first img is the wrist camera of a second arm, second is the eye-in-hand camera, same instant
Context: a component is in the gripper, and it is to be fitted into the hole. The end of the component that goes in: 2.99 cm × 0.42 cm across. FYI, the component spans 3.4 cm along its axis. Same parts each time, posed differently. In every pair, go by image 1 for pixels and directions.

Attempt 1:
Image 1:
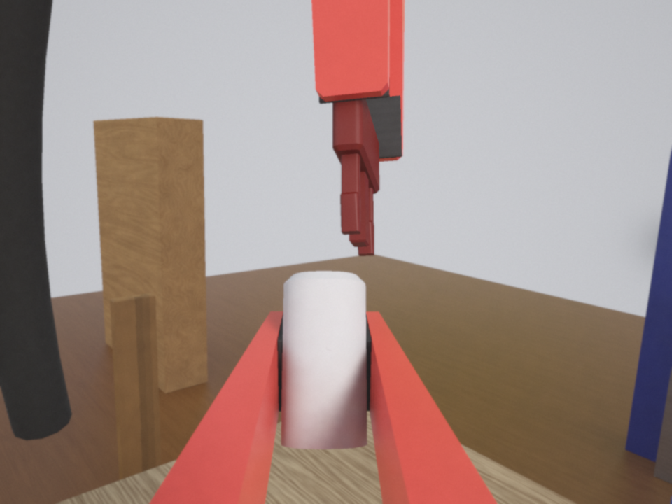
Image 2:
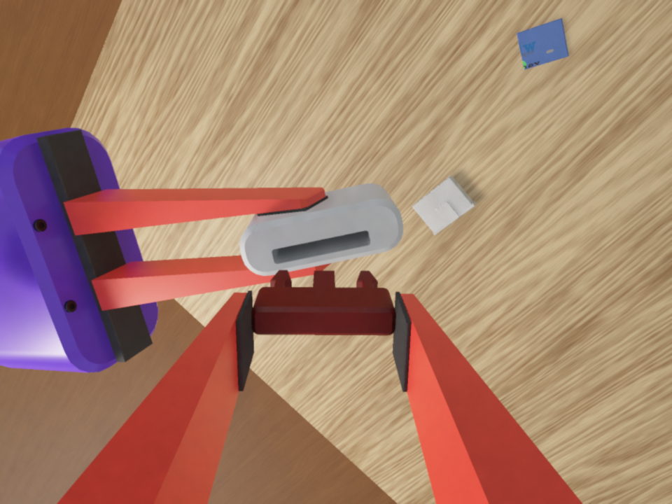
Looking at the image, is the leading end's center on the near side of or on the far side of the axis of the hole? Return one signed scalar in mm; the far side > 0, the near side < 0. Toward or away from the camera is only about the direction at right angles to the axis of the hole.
0.0
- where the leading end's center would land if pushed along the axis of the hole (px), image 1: x=359, y=288
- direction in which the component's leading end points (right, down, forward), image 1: [0.00, 0.98, -0.20]
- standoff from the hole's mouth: 11.0 mm

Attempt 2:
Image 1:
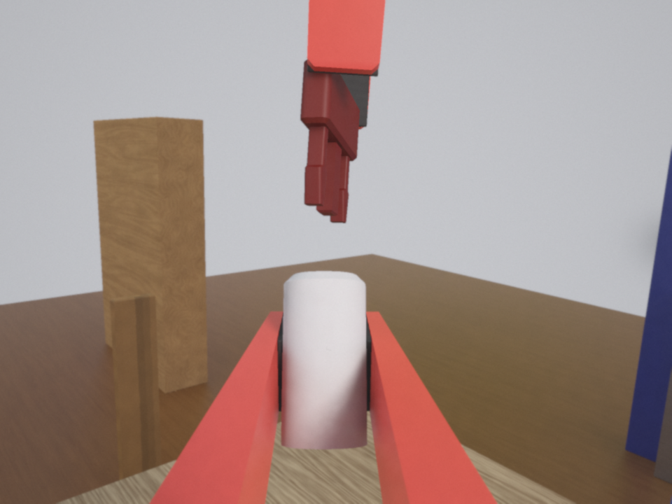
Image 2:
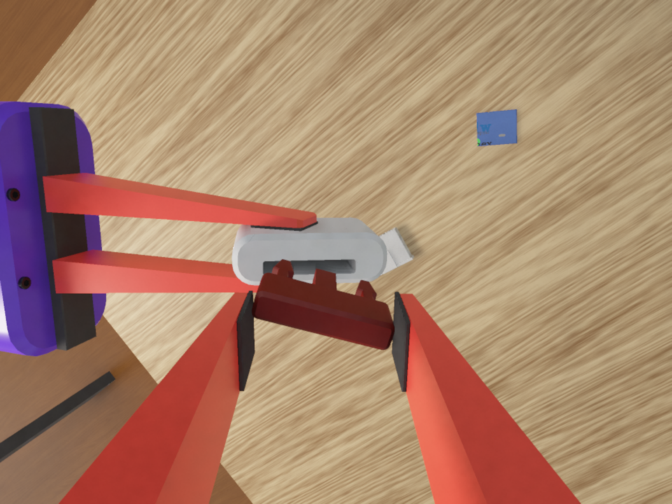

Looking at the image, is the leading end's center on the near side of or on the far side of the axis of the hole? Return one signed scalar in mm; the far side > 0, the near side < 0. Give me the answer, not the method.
2.5
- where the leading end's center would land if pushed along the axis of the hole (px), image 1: x=326, y=290
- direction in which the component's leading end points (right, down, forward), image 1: [-0.06, 0.99, -0.09]
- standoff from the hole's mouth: 19.6 mm

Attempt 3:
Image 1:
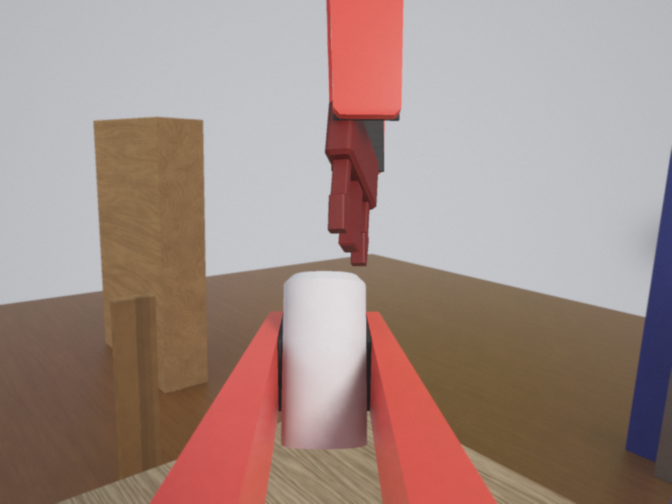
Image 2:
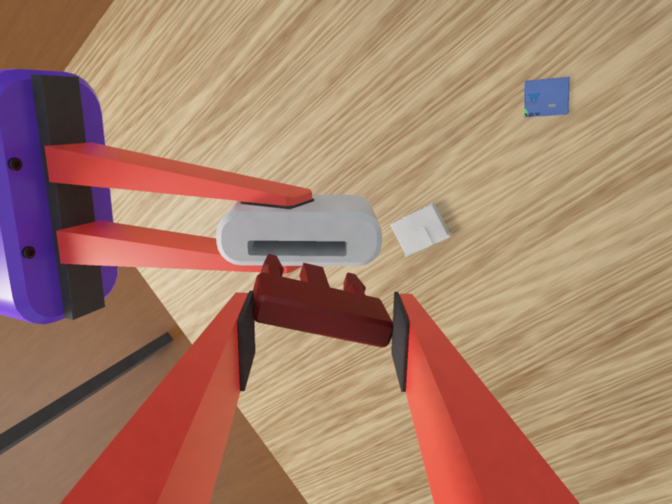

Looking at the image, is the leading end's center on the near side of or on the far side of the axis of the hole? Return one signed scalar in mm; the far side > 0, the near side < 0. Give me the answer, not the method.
4.6
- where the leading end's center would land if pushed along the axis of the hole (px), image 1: x=349, y=291
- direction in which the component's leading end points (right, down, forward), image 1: [-0.07, 0.94, -0.33]
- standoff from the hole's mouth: 10.9 mm

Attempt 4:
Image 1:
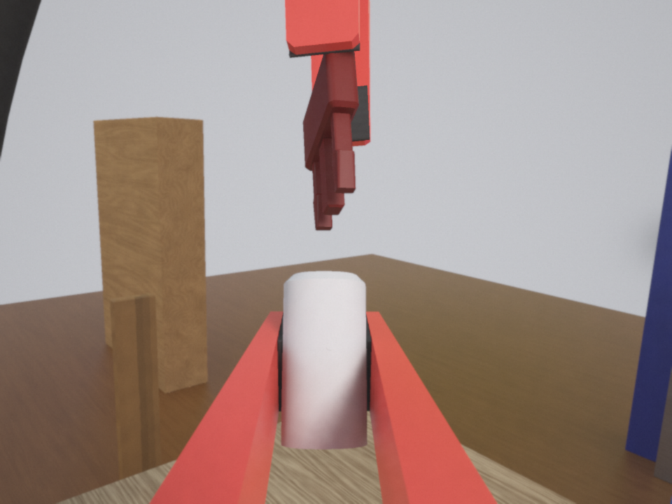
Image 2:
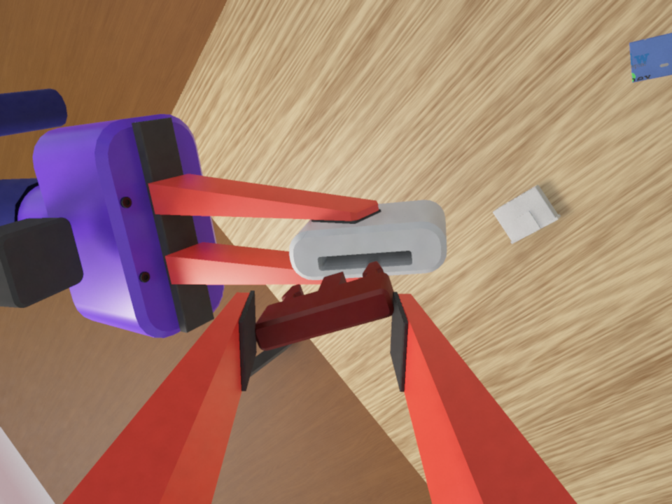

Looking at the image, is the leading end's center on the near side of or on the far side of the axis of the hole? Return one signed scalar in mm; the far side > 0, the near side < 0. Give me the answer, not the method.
-6.1
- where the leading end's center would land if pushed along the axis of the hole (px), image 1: x=333, y=284
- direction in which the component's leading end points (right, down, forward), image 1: [0.06, 0.96, -0.28]
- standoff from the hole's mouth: 17.8 mm

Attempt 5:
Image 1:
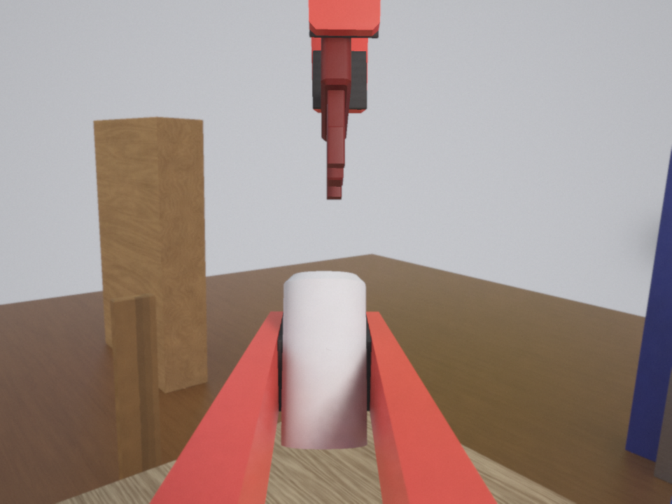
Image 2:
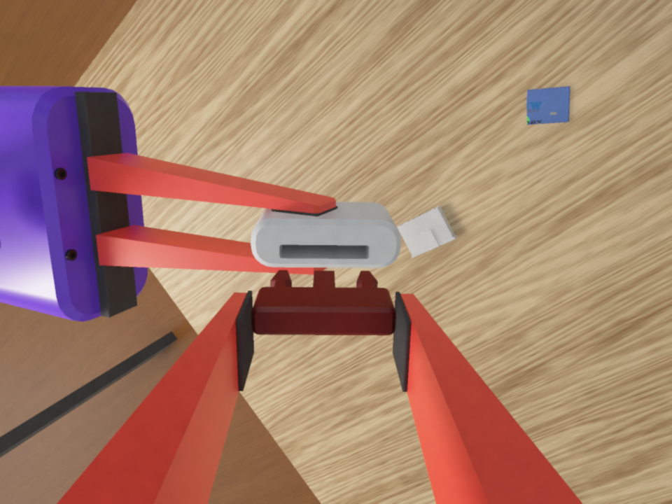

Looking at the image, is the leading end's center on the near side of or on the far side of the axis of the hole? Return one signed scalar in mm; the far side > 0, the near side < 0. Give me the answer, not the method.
0.0
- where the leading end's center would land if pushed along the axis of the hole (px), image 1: x=334, y=288
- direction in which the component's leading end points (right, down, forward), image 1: [0.00, 0.98, -0.20]
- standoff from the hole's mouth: 27.0 mm
